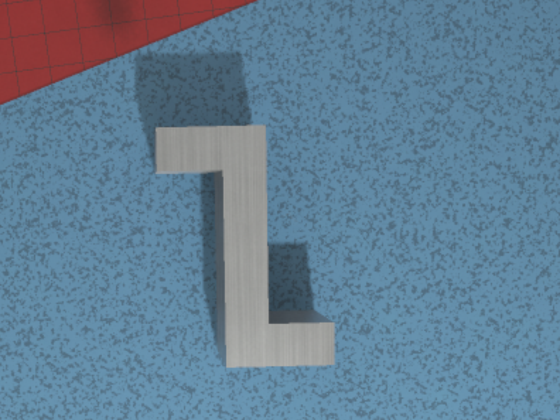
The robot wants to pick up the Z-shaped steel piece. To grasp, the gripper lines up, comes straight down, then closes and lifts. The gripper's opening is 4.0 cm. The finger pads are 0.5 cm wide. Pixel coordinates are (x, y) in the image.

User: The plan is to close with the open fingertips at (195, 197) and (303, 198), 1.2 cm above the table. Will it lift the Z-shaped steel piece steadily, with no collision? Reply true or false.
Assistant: true
